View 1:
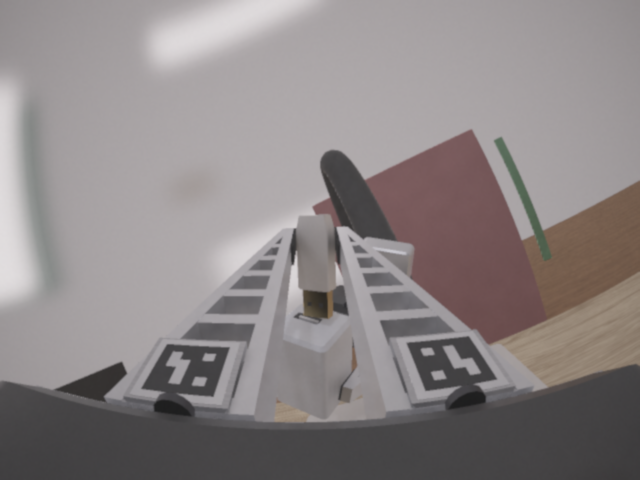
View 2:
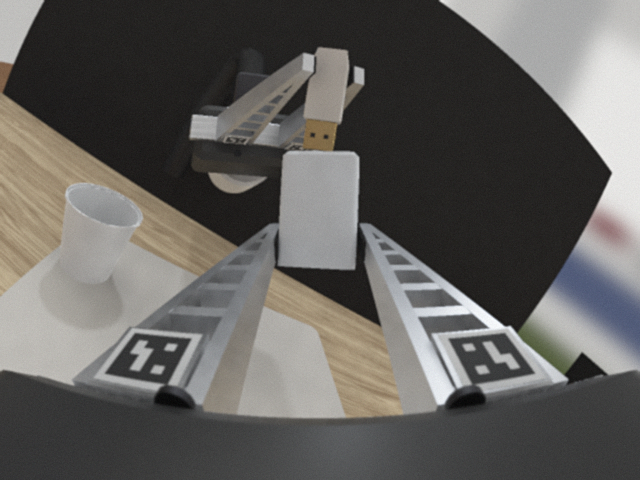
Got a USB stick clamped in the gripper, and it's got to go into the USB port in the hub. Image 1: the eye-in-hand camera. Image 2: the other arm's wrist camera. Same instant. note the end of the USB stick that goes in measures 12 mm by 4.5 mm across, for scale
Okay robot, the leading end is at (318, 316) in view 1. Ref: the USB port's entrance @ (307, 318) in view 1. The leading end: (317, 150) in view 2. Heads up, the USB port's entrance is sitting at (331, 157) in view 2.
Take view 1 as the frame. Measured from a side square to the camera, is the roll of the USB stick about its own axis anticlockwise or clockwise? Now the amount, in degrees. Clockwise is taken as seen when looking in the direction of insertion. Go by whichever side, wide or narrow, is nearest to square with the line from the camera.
29 degrees clockwise

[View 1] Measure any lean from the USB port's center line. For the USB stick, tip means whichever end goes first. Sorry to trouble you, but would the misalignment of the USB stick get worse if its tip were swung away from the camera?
No

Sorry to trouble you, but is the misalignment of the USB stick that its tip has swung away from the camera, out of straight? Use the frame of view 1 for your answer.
No

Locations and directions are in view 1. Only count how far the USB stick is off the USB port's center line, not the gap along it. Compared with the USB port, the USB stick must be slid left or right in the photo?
Left

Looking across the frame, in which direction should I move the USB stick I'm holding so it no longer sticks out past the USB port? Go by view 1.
To the left.

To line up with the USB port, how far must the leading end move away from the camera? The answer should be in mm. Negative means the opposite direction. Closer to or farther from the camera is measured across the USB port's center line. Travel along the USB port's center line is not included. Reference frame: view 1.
3.1

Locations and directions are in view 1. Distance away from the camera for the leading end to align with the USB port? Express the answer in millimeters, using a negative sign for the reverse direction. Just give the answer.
3.1

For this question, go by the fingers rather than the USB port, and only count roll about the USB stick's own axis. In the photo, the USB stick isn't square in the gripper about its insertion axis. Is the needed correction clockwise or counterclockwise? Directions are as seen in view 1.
Counterclockwise

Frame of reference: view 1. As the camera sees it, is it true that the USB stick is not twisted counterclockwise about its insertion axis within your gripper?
Yes
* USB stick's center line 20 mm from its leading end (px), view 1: (316, 269)
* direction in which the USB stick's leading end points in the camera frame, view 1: [0.04, 0.99, 0.10]
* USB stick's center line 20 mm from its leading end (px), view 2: (325, 102)
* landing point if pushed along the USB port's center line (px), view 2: (317, 157)
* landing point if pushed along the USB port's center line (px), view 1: (318, 321)

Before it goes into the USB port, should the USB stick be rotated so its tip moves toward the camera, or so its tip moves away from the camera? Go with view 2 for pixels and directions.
It should be rotated so its tip moves toward the camera.

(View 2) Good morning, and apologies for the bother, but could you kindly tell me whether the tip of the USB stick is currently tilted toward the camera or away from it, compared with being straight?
Away

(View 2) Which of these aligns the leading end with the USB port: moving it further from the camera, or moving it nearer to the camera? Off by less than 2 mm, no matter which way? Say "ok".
ok

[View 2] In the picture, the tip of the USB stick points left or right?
left

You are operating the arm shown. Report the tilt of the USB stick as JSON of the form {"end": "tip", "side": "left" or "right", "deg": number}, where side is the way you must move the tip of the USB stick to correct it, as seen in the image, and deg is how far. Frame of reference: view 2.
{"end": "tip", "side": "right", "deg": 6}
